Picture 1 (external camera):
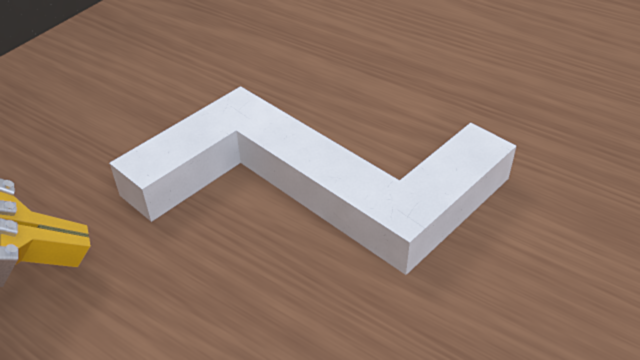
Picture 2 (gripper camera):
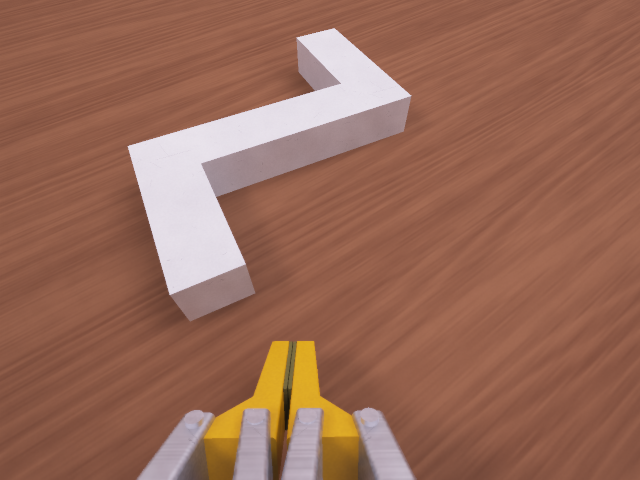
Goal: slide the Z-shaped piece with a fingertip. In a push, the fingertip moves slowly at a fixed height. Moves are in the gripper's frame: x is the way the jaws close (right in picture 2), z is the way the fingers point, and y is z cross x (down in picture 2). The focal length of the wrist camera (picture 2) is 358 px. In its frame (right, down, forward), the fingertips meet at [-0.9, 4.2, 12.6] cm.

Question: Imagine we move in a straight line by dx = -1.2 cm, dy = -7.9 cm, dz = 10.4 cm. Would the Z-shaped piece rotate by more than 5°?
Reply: No.
